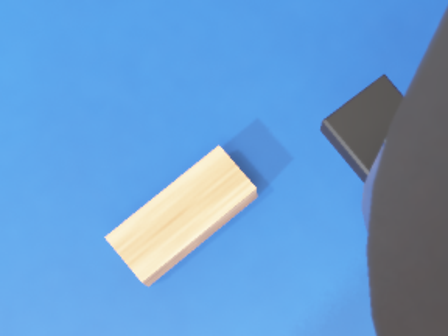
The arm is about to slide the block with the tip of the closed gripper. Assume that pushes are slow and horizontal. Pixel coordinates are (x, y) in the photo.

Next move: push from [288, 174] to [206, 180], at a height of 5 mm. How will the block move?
It slides, and turns counterclockwise by about 20° (seen from above).

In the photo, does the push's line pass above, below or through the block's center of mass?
Above it

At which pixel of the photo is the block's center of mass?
[183, 216]

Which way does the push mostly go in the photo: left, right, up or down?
left
